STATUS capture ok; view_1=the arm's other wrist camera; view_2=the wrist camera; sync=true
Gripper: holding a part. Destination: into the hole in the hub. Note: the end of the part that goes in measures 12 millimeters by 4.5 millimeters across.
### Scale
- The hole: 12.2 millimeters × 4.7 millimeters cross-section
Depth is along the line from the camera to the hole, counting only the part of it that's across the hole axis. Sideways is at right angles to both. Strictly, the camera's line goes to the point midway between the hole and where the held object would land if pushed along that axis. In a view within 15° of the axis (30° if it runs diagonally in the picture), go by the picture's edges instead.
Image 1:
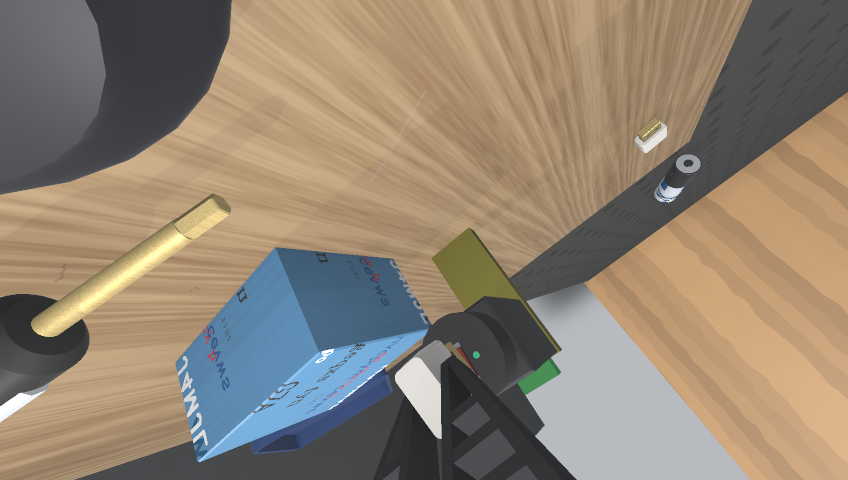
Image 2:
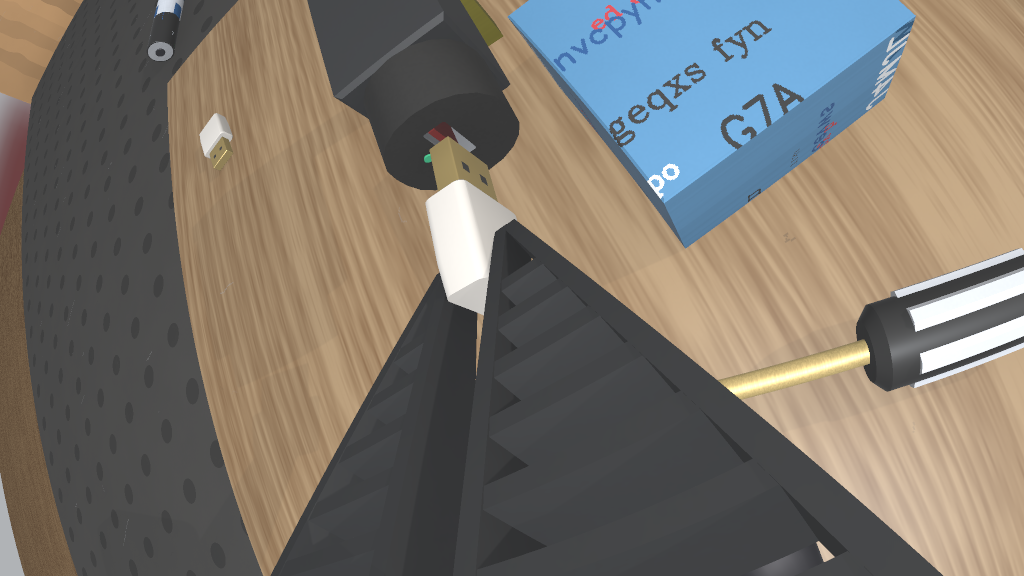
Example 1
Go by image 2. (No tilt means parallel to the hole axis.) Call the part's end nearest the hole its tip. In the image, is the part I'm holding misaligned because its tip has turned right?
Yes
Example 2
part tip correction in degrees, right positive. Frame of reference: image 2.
-7
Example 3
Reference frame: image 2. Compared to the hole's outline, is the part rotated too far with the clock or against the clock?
against
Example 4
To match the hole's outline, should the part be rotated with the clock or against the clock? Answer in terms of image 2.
with
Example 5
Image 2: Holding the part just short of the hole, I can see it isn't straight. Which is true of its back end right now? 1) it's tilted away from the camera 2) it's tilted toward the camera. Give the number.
2
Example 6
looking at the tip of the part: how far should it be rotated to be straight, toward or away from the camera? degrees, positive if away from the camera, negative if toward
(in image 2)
-8°
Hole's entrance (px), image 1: (463, 364)
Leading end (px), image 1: (457, 362)
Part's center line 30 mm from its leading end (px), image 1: (428, 396)
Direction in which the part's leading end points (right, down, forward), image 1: [0.29, 0.11, 0.95]
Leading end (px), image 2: (459, 157)
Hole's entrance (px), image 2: (450, 141)
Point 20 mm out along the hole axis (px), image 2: (490, 230)
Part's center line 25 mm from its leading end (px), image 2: (488, 272)
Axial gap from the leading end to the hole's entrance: 3.2 mm
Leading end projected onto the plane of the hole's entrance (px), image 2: (453, 144)
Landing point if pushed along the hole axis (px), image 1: (461, 361)
